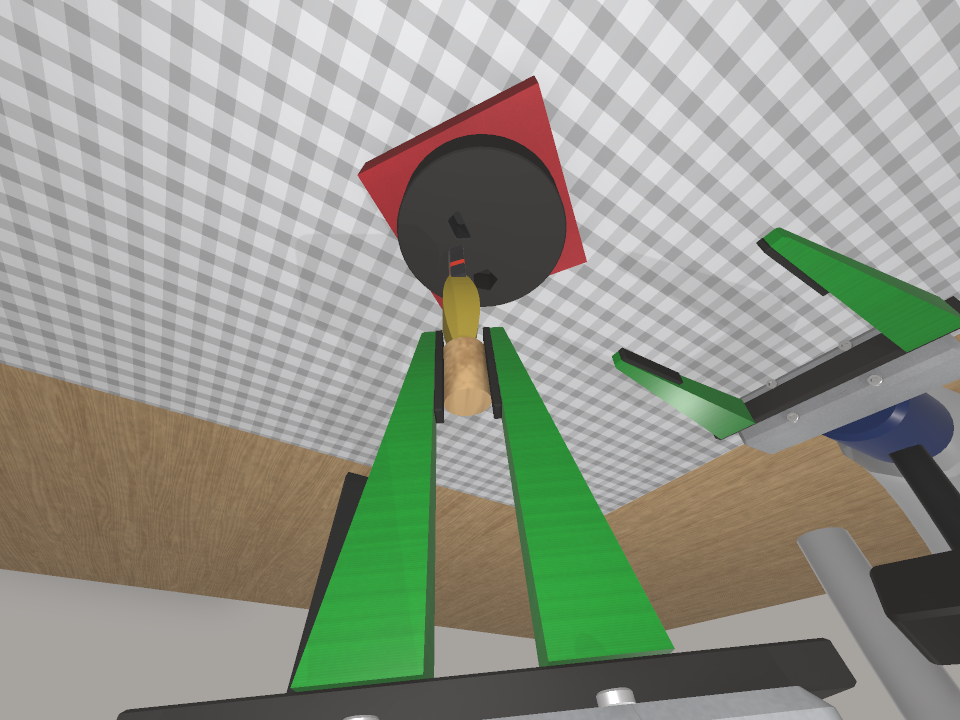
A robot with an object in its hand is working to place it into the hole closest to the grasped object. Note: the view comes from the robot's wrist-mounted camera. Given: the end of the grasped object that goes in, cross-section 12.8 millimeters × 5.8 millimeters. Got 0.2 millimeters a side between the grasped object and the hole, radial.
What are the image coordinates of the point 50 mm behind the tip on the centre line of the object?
[463, 349]
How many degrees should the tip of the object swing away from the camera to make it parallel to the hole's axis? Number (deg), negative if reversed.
9
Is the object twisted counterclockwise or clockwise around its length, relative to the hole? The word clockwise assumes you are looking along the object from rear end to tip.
Clockwise
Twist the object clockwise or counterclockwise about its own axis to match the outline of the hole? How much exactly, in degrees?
Counterclockwise, 28°
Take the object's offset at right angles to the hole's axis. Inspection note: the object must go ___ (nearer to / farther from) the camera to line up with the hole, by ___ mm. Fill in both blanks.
Nearer to, 4.3 mm
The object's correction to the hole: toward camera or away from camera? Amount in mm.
Toward camera, 4.3 mm.
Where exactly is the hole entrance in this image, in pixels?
[458, 227]
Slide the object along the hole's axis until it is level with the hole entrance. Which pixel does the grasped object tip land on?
[457, 236]
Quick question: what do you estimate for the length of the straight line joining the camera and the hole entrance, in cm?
18.2 cm
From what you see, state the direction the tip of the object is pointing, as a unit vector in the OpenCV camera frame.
[-0.09, -0.81, 0.58]
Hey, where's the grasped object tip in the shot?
[455, 256]
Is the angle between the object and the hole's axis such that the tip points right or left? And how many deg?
Left, 7°
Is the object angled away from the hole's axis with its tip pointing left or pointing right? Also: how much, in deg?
Left, 7°
